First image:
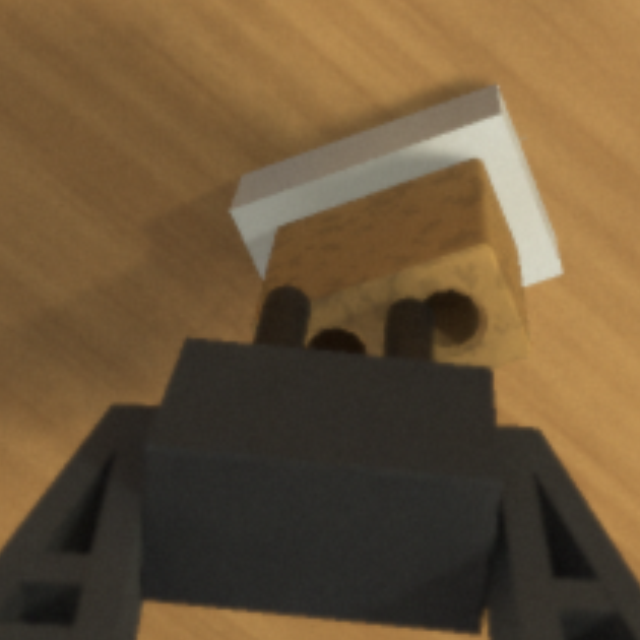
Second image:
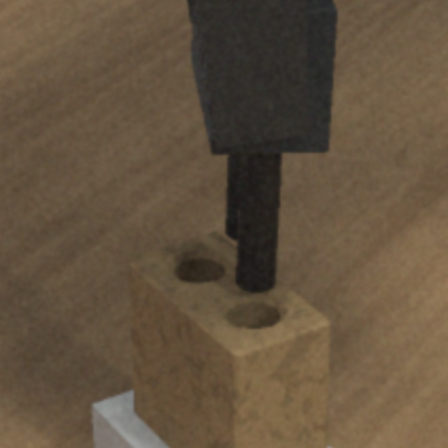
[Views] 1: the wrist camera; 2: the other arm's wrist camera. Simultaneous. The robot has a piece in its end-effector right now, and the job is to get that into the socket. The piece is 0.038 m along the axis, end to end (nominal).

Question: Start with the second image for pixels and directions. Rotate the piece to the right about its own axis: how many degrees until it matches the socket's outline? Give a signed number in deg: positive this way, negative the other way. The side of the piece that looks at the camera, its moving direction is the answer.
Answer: +26
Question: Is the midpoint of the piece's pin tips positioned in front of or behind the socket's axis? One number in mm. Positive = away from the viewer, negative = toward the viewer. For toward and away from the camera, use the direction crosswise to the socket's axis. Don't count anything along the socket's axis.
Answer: +4.8
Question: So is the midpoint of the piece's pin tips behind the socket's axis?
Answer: yes
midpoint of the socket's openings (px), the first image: x=391, y=341
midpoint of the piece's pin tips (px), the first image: x=348, y=313
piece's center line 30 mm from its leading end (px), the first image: x=324, y=484
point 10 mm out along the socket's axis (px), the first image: x=388, y=394
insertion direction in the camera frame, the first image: [0.05, -0.36, 0.93]
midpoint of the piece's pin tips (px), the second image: x=249, y=257
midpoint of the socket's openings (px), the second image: x=225, y=288
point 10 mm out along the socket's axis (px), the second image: x=224, y=216
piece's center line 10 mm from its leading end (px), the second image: x=252, y=185
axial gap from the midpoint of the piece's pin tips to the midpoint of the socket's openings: 1.5 mm
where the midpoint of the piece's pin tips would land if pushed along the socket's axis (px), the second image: x=249, y=267
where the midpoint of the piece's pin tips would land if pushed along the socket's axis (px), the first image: x=349, y=306
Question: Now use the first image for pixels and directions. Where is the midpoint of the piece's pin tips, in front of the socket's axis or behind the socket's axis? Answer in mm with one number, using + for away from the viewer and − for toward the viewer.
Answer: -3.4
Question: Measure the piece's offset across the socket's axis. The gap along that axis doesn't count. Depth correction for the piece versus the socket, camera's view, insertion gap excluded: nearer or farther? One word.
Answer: farther
